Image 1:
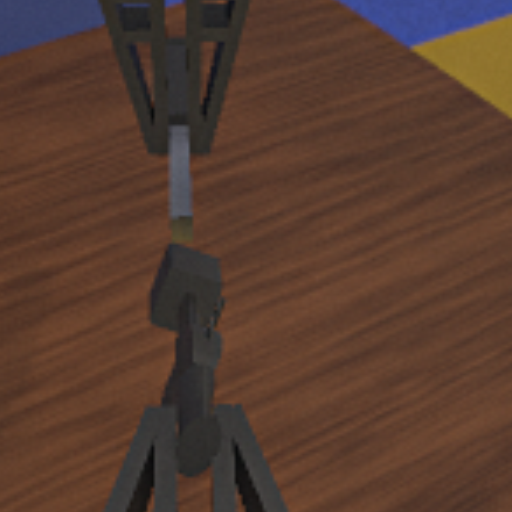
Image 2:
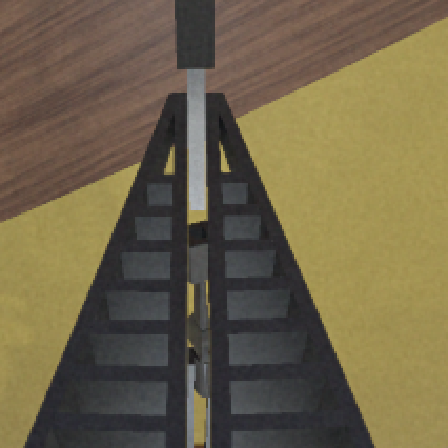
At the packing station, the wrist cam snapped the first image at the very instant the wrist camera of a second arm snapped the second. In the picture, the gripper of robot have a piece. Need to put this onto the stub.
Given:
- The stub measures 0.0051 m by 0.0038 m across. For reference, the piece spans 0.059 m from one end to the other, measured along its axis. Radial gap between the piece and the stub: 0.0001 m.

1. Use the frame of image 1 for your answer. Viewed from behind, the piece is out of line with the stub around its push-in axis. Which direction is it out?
Clockwise
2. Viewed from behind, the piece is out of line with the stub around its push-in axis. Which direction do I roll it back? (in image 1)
Counterclockwise
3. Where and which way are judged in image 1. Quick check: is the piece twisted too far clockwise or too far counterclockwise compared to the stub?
clockwise
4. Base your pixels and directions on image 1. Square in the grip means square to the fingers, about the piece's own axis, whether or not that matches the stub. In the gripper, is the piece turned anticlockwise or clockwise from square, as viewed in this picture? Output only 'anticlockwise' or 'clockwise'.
clockwise
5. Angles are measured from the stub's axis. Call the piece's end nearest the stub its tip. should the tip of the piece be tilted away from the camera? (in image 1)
no
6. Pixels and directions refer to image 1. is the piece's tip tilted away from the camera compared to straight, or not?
yes
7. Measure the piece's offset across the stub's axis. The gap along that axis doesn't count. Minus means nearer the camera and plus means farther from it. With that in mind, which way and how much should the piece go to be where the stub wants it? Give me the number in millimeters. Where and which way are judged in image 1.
-2 mm
